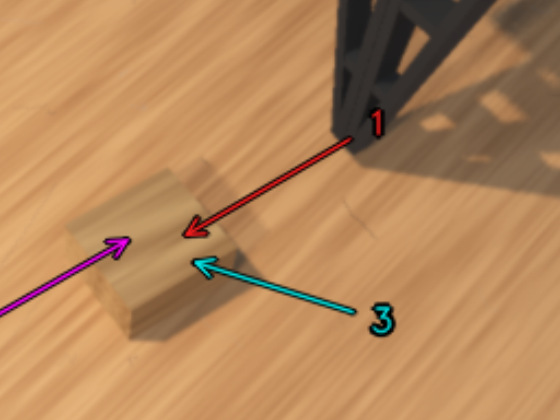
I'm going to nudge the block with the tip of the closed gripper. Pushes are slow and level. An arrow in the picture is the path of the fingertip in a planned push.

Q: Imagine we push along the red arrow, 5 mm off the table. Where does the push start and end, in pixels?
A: From (350, 139) to (186, 234)

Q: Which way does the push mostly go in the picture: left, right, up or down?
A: left

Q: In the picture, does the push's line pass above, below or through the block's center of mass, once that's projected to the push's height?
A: Through it

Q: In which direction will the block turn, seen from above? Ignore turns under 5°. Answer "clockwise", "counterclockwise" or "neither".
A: neither
